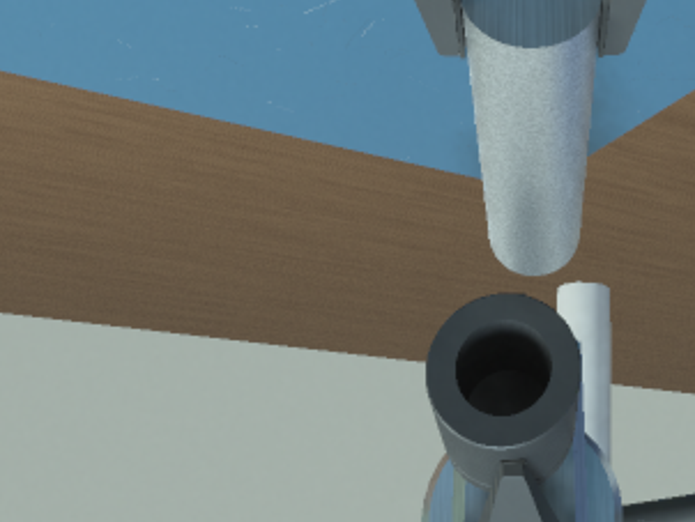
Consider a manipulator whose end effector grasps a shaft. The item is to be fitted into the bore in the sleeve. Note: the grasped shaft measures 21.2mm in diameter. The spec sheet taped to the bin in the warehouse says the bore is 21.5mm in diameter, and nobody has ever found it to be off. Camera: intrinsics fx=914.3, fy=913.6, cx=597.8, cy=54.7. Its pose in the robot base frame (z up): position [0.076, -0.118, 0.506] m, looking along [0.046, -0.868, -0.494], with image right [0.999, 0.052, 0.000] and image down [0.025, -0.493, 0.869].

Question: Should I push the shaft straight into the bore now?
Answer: No. Tilt the shaft's tail end 3° farther from the camera, pivoting on its tip. Shift the shaft 8.4 mm left and 28.4 mm closer to the camera. Then slide it straight in.
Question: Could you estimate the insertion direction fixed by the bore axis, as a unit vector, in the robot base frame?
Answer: [0.00, -0.99, 0.13]
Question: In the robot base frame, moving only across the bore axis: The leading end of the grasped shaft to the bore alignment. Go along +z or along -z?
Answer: +z
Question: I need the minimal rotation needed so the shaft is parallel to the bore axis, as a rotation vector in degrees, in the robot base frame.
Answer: [-3, 0, 0]
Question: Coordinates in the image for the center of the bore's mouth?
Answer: [503, 366]
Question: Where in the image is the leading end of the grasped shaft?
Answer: [534, 232]
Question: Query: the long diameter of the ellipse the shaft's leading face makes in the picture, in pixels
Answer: 91 px
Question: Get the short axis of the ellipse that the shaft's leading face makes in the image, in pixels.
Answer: 84 px
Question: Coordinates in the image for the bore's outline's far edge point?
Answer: [502, 319]
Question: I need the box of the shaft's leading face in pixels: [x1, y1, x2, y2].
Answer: [489, 191, 579, 275]
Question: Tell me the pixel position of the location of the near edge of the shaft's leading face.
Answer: [537, 275]
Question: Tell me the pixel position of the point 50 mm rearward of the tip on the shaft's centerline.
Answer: [533, 128]
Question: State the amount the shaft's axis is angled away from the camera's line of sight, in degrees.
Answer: 23°
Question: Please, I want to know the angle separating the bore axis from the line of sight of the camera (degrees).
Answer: 18°
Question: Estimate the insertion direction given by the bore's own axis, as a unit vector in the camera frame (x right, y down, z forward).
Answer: [-0.05, 0.60, 0.80]
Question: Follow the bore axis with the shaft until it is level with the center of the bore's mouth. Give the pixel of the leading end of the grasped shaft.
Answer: [534, 246]
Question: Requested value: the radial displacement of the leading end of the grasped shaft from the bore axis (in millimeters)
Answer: 29.6 mm
